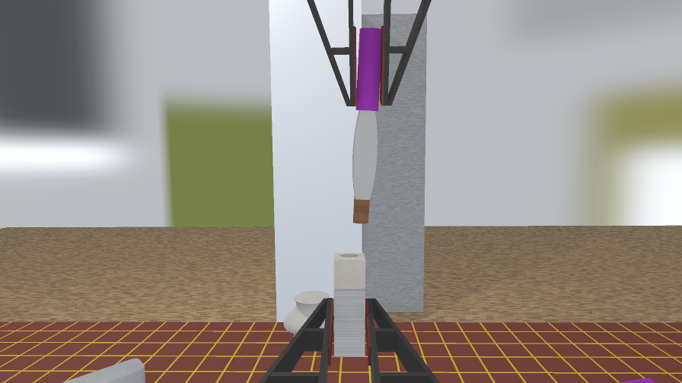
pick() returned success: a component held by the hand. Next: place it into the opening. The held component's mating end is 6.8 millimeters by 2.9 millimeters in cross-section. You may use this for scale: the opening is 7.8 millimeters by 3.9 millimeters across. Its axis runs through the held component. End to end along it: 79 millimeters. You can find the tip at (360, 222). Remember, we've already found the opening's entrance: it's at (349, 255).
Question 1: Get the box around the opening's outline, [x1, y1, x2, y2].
[340, 254, 359, 257]

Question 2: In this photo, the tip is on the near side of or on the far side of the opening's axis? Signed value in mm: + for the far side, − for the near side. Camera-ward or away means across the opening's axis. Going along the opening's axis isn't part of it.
16.0

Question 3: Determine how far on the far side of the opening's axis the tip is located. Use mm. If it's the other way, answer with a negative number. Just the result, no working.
16.0

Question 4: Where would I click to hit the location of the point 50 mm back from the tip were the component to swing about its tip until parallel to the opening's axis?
(361, 106)

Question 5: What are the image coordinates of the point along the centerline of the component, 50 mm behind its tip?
(367, 106)

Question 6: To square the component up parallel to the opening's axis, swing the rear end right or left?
left

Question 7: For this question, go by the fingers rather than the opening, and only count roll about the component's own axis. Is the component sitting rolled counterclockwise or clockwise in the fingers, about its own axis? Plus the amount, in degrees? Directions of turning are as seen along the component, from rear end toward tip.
Can't tell exactly from this view: somewhere between 23.0 deg clockwise and 7.0 deg counterclockwise. I'd look again from closer, or from another side.

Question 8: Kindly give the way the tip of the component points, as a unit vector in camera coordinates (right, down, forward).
[-0.05, 0.97, 0.23]

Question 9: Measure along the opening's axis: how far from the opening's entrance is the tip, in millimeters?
10.1 mm

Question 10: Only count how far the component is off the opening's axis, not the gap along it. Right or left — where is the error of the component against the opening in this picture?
Right

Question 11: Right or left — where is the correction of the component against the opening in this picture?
Left

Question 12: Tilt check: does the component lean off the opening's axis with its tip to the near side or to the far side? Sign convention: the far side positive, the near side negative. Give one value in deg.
5.6

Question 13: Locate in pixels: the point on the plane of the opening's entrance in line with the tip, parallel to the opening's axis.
(360, 245)

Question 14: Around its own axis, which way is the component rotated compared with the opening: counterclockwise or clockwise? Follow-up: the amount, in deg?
Unclear from this view: somewhere between 11.0 deg clockwise and 20.0 deg counterclockwise. I'd look again from closer, or from another side.

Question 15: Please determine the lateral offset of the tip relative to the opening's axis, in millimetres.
16.7 mm

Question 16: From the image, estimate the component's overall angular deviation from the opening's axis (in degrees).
6.2 deg
